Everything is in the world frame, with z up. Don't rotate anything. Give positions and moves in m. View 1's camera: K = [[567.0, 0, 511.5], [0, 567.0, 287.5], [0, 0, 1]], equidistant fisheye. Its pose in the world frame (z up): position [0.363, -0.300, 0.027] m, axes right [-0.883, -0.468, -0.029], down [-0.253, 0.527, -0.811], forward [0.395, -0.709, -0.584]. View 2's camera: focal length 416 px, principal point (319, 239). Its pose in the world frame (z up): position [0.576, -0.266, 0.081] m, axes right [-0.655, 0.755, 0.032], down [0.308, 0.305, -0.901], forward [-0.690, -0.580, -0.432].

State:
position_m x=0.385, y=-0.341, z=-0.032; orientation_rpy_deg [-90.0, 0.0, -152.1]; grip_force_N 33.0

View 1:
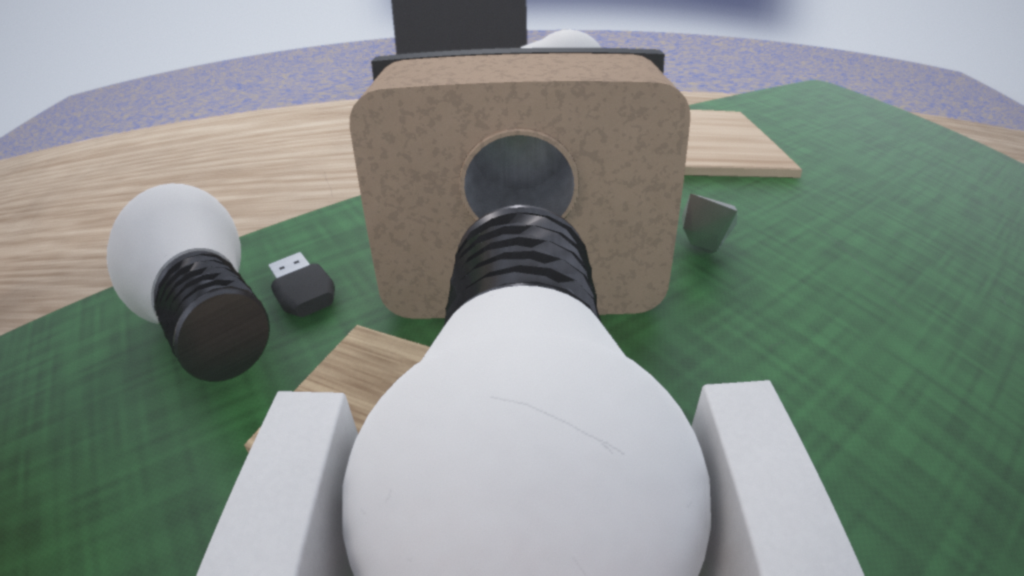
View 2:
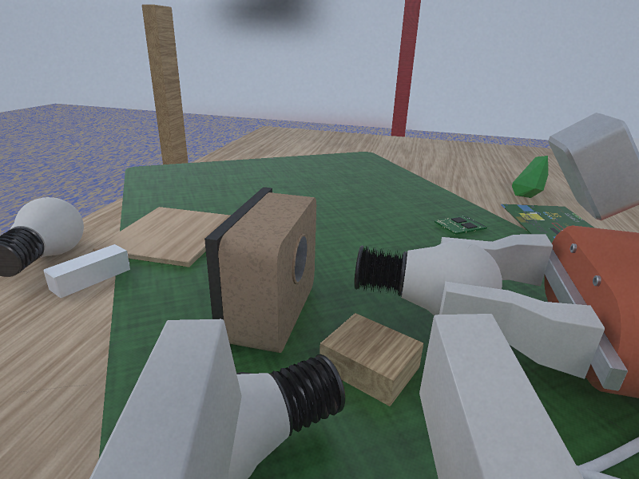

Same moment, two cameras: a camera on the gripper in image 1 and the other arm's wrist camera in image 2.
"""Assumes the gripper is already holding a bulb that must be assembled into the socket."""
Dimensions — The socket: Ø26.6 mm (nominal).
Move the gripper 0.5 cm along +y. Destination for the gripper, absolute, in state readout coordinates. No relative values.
x=0.385, y=-0.336, z=-0.032
